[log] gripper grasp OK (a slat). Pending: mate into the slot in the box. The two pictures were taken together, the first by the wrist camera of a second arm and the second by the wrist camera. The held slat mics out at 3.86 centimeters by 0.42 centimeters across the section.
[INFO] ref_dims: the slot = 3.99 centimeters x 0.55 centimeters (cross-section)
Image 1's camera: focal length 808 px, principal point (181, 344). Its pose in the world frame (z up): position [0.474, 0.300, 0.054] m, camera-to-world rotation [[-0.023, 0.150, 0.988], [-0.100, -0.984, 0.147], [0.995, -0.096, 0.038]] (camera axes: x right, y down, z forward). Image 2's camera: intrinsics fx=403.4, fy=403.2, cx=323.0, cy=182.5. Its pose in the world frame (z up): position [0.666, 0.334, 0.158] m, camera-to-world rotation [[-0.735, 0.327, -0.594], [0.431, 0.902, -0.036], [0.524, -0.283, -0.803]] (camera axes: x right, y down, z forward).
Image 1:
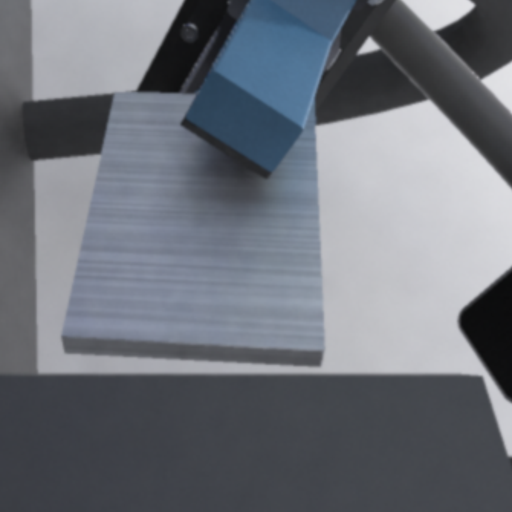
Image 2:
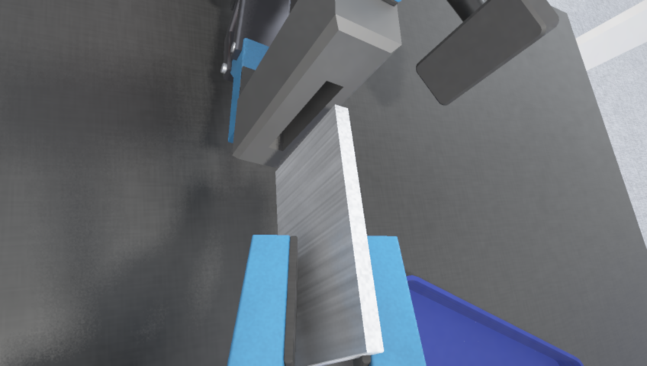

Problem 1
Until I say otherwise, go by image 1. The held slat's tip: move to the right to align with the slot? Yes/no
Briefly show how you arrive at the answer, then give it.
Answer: Tip at (191, 352), slot at (198, 400)
Gap along the axis ≈ 6.8 mm
Pushed straight in, it lands at (192, 388)
Its miss has a component of 5.9 px to the left
Scale that way ≈ 6.98 px/mm
Offset = 5.9 / 6.98 = 0.8 mm
Answer: Yes

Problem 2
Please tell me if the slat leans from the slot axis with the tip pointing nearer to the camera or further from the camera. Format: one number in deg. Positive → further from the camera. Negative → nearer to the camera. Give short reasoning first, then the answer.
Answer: Tip at (191, 352)
30 mm back along its center line: (204, 214)
If it were straight, that would be at (190, 220)
The difference has a component of 6.3 px nearer to the camera
At about 4.56 px/mm, that's 6.3 / 4.56 = 1.4 mm
Its back end leans asin(1.4 / 30) = 3° that way, so its tip points further from the camera
Answer: +3

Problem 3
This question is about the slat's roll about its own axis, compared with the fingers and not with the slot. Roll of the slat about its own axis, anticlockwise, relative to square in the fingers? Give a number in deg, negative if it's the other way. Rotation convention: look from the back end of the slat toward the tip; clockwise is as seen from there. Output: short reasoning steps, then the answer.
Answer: Across its tip, its midline runs from (62, 345) to (323, 359)
Square in the fingers, that would run from (70, 305) to (301, 394)
So it's rolled about 28° clockwise
Answer: -28

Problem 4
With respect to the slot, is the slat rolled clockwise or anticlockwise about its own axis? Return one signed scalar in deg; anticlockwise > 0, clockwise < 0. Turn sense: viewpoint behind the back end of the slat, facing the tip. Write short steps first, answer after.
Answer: Across its tip, its midline runs from (62, 345) to (323, 359)
Matched to the slot, that would run from (62, 344) to (323, 360)
So it's rolled about 1° clockwise
Answer: -1

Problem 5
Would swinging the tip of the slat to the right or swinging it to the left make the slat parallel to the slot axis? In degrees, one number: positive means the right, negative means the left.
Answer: +4

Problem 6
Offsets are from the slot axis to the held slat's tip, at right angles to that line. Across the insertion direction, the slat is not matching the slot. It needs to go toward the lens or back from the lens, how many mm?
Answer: Back from the lens, 2.6 mm.

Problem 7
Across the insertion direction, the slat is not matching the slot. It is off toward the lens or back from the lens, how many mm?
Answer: Toward the lens, 2.6 mm.
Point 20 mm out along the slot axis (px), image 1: (196, 301)
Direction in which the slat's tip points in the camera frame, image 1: [-0.08, 0.78, -0.63]
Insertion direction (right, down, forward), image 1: [0.00, 0.75, -0.66]
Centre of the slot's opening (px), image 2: (301, 120)
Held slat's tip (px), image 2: (307, 143)
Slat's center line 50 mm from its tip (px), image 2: (321, 310)
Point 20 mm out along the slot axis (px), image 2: (300, 178)
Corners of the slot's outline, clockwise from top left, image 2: (326, 80), (343, 86), (282, 151), (268, 147)
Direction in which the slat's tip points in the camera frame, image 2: [-0.09, -0.88, 0.47]
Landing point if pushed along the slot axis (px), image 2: (307, 124)

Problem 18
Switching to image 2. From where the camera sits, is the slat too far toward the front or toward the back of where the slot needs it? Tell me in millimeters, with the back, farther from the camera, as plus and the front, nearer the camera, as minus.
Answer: +2.0 mm

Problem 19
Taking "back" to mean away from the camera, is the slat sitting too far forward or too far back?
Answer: too far back
